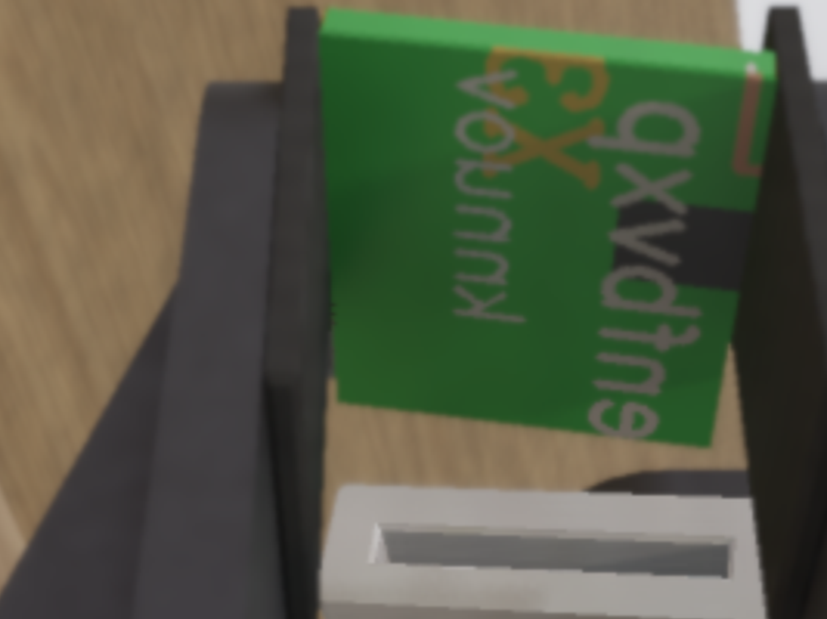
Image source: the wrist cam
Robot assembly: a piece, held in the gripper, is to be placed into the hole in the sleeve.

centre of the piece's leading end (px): [523, 415]
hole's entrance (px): [548, 550]
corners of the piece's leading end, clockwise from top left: [342, 380], [712, 425], [710, 451], [336, 405]
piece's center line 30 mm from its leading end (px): [544, 68]
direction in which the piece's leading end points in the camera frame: [0.02, 0.65, 0.76]
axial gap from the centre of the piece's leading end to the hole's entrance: 15 mm
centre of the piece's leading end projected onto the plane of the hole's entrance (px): [549, 551]
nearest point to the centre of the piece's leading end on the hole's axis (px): [523, 414]
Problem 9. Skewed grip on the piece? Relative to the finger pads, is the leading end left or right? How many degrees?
0 deg
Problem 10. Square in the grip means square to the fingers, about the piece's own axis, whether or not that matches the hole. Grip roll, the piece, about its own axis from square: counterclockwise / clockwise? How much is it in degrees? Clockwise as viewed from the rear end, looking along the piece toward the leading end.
clockwise, 9 deg
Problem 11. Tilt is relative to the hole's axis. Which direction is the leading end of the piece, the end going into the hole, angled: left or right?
left
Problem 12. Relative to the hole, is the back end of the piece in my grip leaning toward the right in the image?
Yes
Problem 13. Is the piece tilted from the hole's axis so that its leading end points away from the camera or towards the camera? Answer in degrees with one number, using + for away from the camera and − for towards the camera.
2
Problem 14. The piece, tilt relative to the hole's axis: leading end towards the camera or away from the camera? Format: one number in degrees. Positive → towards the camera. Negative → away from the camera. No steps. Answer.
-2
